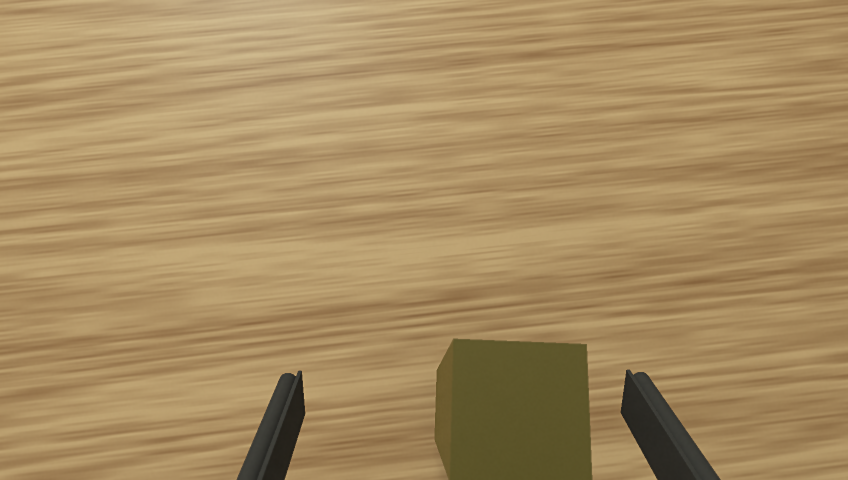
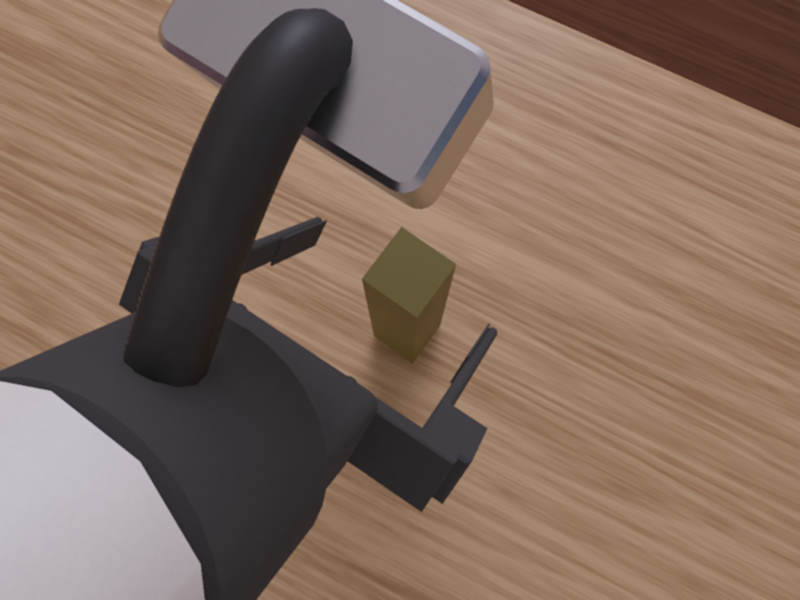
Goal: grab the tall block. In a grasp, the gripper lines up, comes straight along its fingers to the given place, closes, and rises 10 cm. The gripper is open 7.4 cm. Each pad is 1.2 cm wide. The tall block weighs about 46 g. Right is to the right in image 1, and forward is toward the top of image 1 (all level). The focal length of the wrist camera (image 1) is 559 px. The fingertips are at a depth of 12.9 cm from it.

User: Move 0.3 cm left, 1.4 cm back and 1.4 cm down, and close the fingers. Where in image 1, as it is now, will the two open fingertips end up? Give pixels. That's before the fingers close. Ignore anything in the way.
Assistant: (299, 449) and (596, 448)

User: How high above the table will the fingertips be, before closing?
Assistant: 4.9 cm

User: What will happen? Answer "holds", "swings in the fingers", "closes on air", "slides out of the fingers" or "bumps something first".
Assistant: holds
